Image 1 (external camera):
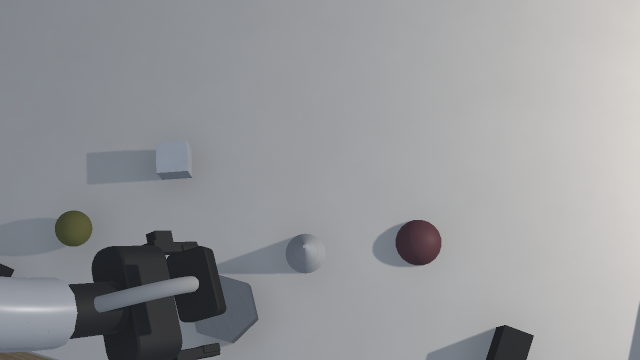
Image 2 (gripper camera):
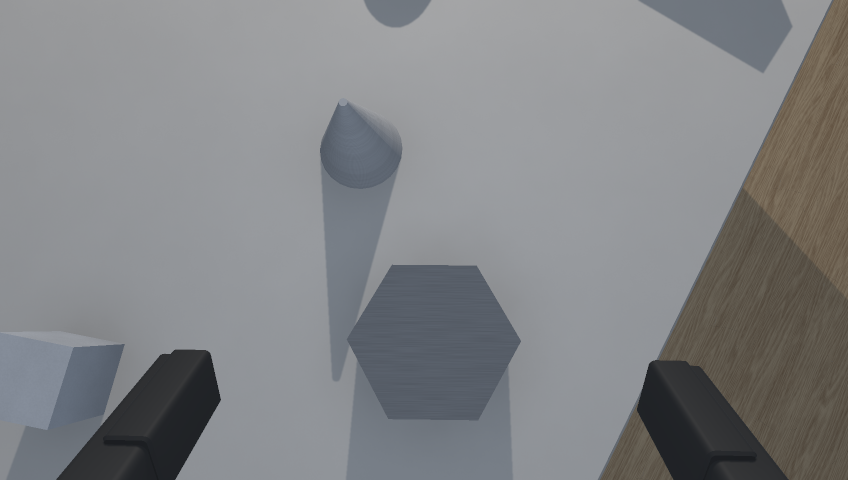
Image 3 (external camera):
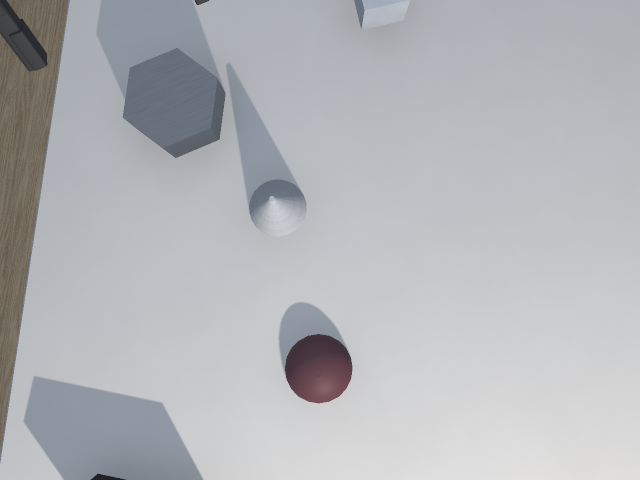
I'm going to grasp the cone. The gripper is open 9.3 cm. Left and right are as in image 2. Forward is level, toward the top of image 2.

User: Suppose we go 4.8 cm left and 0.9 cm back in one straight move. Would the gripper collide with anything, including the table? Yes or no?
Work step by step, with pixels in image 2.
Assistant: Path of the gripper's tip: [427, 380] to [205, 423]
Height above the table: 15.1 cm to 15.1 cm
Nothing is in the way.
Answer: No
